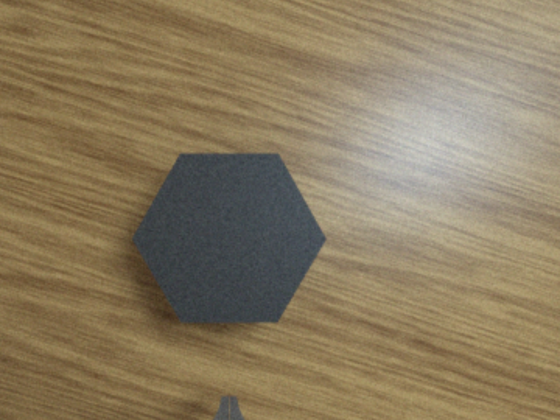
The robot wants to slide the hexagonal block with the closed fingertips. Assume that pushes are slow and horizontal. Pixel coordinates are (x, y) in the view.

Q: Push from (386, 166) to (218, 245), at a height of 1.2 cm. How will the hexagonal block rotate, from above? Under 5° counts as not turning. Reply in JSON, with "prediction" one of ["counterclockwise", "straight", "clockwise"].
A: {"prediction": "straight"}
